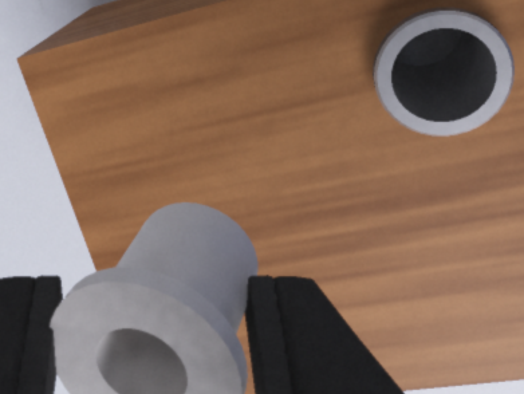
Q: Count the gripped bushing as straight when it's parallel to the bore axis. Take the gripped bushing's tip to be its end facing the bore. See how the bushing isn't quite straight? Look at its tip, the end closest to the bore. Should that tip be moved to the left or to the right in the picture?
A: Left

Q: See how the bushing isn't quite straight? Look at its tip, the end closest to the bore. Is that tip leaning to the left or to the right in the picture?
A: Right

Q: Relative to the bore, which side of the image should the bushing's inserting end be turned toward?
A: Left

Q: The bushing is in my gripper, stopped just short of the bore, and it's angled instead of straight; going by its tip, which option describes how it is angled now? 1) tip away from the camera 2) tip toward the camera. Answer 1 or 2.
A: 2

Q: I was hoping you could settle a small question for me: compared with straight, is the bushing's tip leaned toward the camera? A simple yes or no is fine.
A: Yes

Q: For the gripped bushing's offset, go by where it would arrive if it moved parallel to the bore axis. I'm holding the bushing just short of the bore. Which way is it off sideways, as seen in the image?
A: Left.

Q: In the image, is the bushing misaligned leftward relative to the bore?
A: Yes

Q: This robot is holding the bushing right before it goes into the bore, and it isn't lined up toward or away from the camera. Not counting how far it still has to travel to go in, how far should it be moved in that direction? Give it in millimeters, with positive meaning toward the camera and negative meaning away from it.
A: +9 mm

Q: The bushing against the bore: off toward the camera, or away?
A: away

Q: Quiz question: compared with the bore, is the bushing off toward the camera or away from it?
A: Away from it
